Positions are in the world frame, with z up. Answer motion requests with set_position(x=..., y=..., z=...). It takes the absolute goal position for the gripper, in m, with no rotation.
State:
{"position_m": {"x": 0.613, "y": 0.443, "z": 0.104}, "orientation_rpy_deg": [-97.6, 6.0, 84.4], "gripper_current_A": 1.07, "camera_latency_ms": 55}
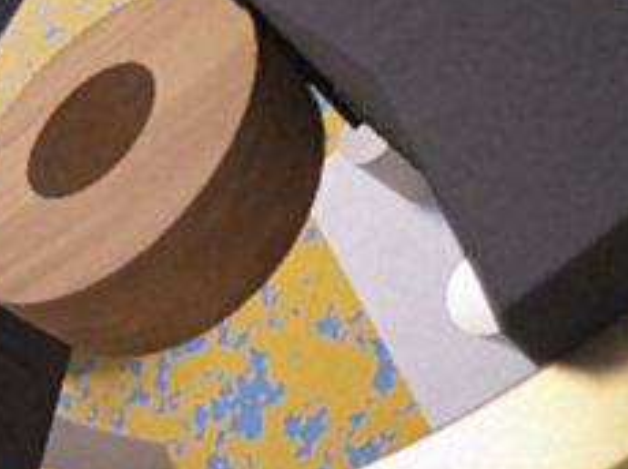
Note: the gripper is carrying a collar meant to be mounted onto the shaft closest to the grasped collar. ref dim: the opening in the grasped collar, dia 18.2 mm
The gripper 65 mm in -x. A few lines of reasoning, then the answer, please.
Now at {"x": 0.613, "y": 0.443, "z": 0.104}
Move by {"x": -0.065, "y": 0.000, "z": 0.000}
x: 0.613 - 0.065 = 0.548
y: 0.443 + 0.000 = 0.443
z: 0.104 + 0.000 = 0.104
=> set_position(x=0.548, y=0.443, z=0.104)
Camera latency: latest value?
55 ms
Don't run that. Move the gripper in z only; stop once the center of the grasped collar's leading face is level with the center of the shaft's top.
set_position(x=0.613, y=0.443, z=0.032)
